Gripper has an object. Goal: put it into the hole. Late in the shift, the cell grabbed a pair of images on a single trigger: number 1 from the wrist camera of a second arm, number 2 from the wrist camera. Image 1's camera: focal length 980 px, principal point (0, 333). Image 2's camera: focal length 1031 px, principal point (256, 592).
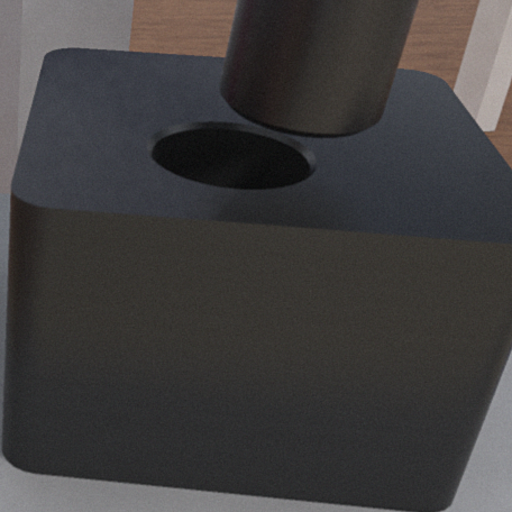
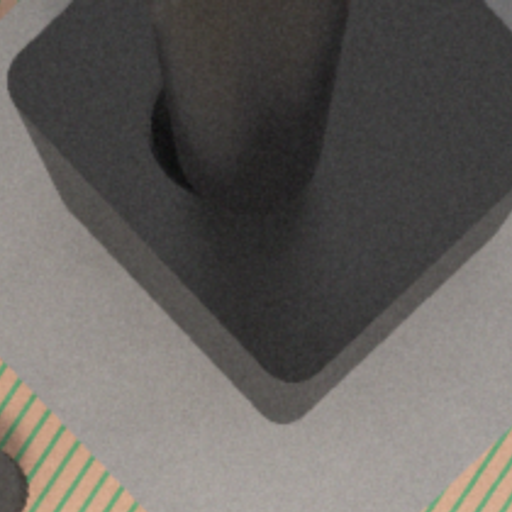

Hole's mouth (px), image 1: (231, 153)
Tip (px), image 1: (297, 107)
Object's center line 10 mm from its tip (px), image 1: (310, 58)
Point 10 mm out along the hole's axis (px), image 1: (238, 106)
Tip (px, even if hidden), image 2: (249, 143)
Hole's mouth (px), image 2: (221, 123)
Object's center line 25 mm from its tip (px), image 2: (249, 97)
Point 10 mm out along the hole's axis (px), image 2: (220, 103)
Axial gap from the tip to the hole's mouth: 1.1 cm
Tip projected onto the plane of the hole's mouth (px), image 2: (249, 163)
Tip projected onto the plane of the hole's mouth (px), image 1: (286, 160)
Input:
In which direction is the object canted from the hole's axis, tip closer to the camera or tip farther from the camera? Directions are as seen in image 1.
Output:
Farther
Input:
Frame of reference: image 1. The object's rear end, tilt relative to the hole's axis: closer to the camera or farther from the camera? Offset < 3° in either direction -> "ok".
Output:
ok
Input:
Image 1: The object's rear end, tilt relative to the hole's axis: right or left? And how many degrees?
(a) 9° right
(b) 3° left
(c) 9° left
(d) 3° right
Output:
d
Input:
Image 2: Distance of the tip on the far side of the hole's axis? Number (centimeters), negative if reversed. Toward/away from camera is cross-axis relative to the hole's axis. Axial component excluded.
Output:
-0.9
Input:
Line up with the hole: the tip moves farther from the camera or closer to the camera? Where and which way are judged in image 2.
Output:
Farther
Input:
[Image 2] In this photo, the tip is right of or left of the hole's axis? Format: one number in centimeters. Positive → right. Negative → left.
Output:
0.6
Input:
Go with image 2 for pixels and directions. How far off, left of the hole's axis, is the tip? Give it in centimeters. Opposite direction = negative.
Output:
-0.6
